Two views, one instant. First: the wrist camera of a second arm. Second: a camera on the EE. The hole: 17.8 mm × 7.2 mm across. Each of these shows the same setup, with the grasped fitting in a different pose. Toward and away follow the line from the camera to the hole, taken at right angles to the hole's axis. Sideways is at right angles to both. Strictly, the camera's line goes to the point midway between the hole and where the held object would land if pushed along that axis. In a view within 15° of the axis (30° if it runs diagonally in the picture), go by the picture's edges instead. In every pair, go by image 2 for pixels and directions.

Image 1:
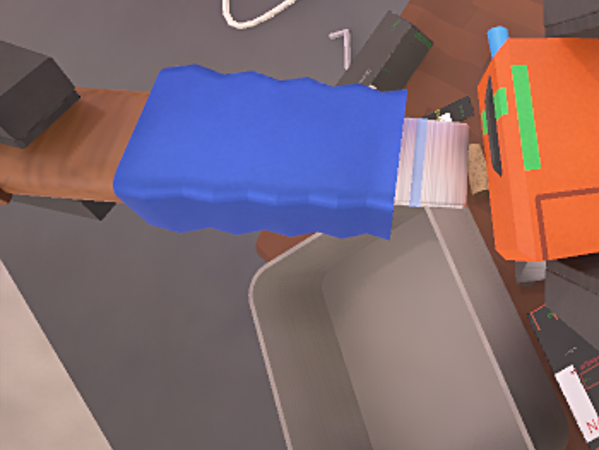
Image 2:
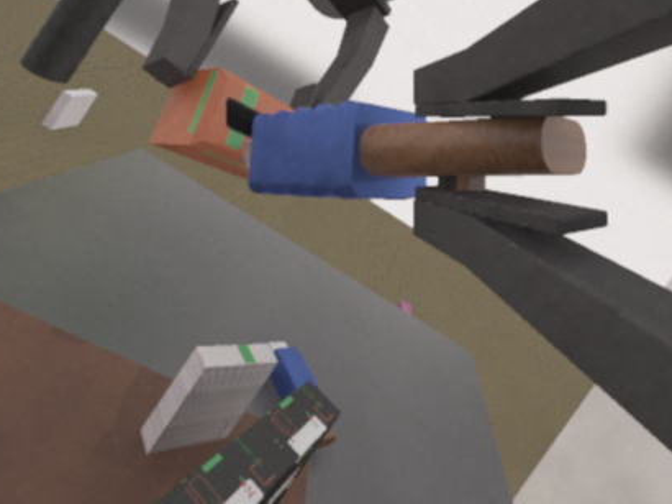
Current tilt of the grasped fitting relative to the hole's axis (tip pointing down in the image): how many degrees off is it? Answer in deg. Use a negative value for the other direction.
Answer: 3
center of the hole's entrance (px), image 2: (249, 122)

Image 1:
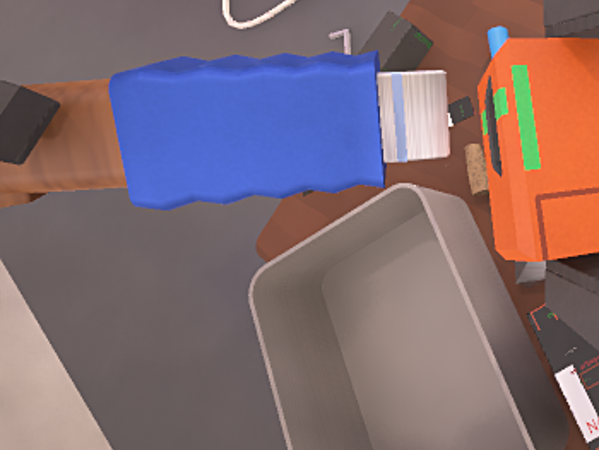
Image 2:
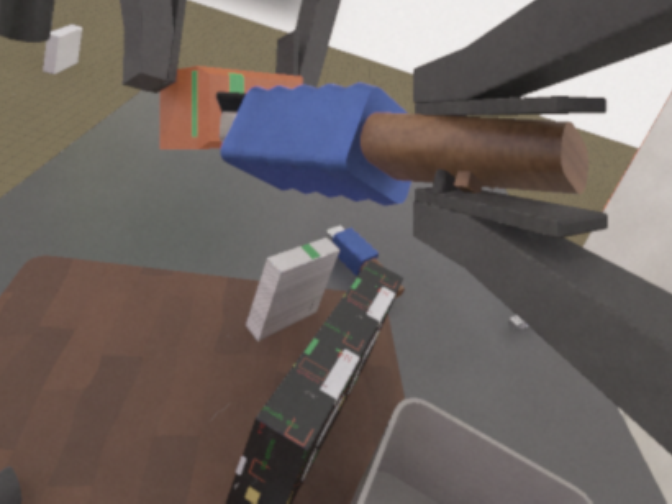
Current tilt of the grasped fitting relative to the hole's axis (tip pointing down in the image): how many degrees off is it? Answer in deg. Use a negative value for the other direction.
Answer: -3
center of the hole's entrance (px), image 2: (245, 107)

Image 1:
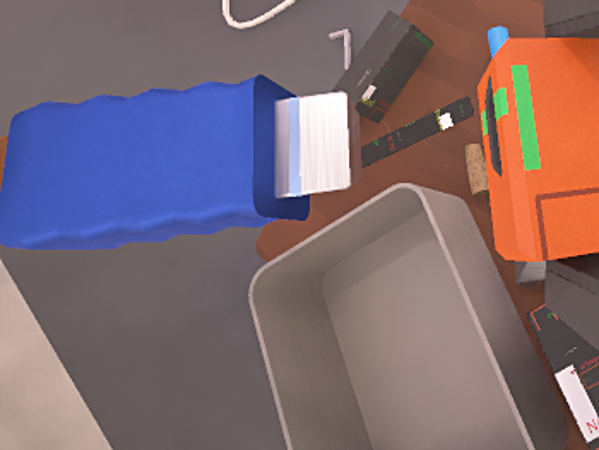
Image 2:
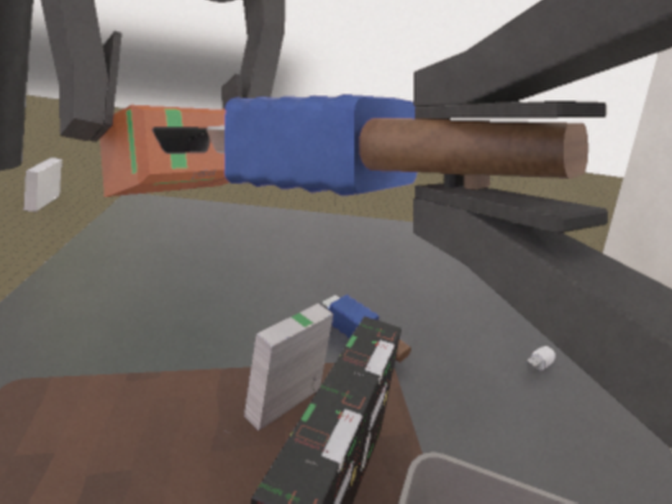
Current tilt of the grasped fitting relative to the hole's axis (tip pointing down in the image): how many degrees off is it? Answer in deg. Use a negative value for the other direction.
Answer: -14
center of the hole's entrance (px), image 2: (185, 140)

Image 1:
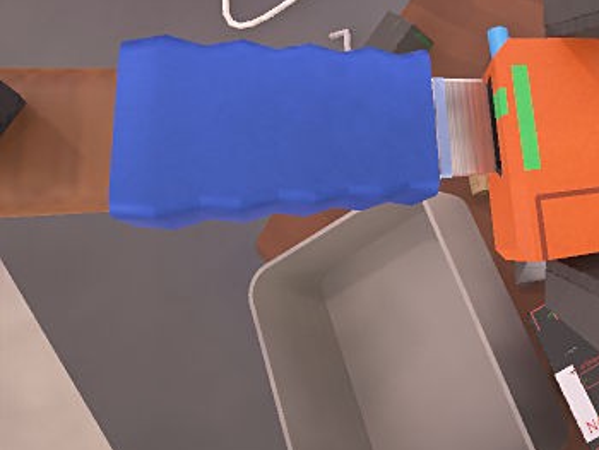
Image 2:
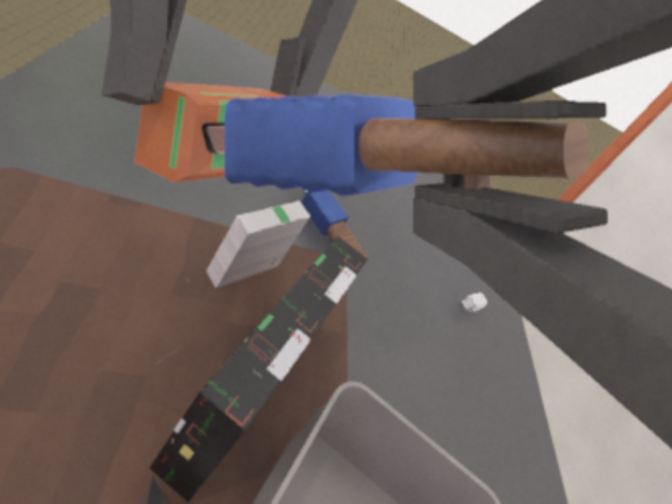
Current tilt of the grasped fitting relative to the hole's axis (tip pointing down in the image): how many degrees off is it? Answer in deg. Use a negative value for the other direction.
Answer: 11
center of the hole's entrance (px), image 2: (232, 137)

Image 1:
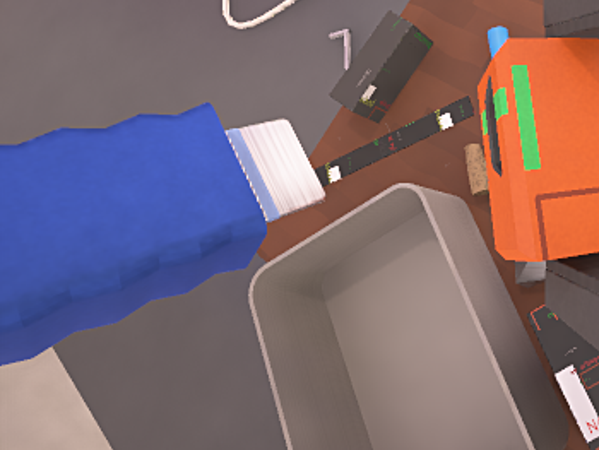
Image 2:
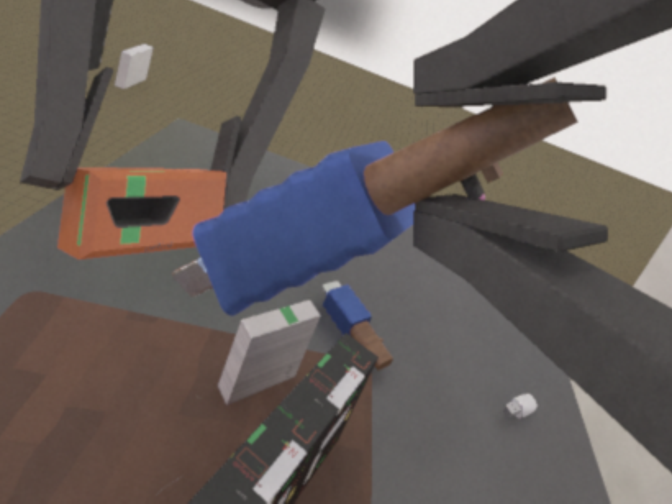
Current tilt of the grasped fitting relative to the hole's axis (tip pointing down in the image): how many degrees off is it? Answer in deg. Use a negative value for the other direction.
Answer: 32
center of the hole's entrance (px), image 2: (143, 211)

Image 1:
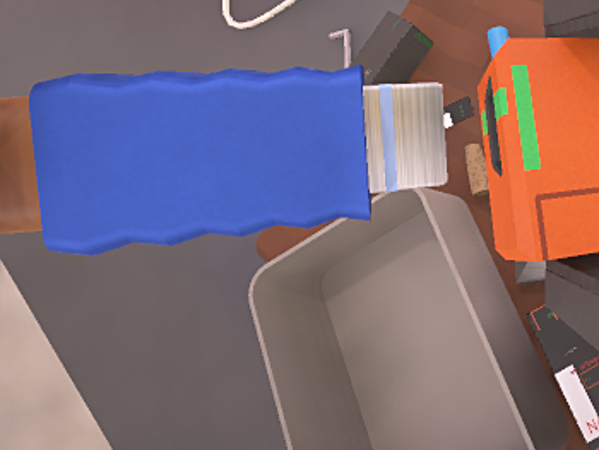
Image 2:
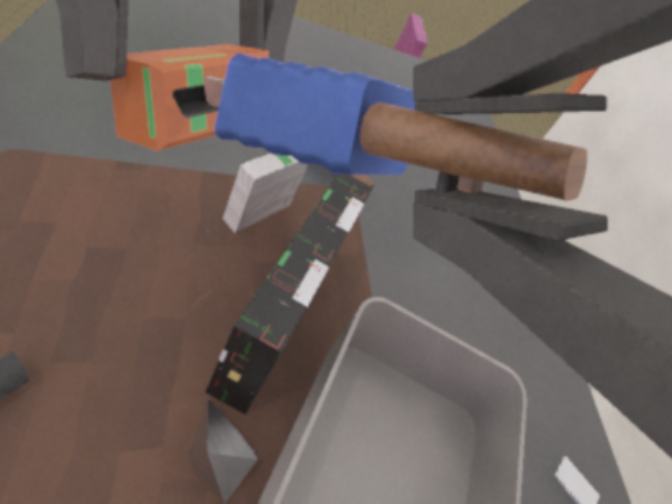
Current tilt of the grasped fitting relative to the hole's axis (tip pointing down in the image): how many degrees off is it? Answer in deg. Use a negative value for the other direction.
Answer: 0
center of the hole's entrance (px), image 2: (205, 99)
